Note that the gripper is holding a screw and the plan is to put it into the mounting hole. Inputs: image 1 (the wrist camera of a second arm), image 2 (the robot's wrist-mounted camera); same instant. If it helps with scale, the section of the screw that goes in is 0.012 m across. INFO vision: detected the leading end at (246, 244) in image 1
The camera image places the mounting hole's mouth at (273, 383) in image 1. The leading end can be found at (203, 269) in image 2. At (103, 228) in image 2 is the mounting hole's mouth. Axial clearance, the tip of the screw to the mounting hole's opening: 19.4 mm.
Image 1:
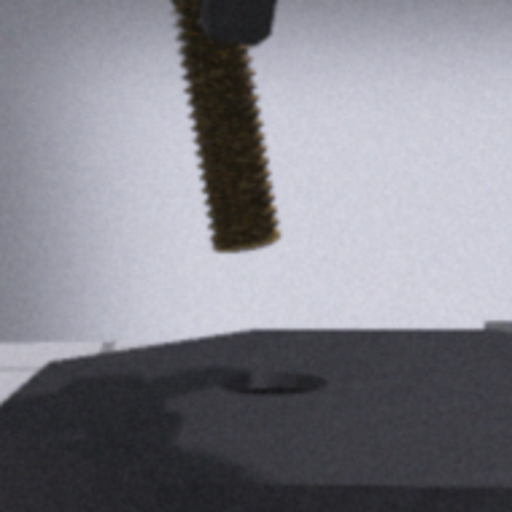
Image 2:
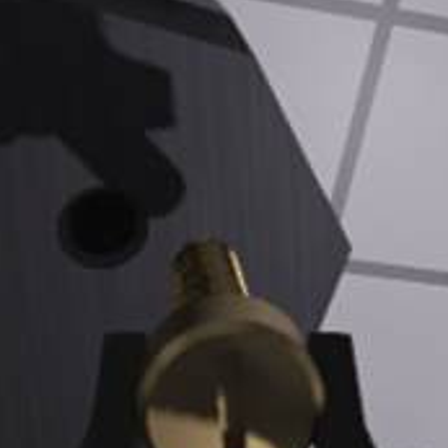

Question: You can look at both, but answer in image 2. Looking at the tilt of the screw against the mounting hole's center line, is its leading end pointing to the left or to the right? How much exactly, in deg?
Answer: right, 2 degrees
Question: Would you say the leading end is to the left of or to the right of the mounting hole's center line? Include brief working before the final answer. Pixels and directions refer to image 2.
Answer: Leading end at (203, 269), mounting hole at (103, 228)
Gap along the axis ≈ 19.4 mm
Pushed straight in, it lands at (191, 221)
Its miss has a component of 88.4 px to the right
Scale that way ≈ 5.32 px/mm
Offset = 88.4 / 5.32 = 16.6 mm
=> right
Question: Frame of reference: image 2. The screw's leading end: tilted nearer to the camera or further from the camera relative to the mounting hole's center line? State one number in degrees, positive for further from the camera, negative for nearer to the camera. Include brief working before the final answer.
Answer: If it were straight, the screw would be seen about 29° from end-on
It's seen about 19° from end-on
Its tail end leans 29 - 19 = 10° nearer to the camera, so its leading end points further from the camera
=> +10
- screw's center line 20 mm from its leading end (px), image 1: (225, 117)
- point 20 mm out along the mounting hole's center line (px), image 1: (271, 253)
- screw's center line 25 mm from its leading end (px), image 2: (214, 324)
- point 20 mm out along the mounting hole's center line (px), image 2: (106, 279)
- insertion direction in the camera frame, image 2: [-0.14, -0.32, 0.94]
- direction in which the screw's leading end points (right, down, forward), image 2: [-0.09, -0.16, 0.98]
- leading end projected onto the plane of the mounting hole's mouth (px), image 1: (249, 363)
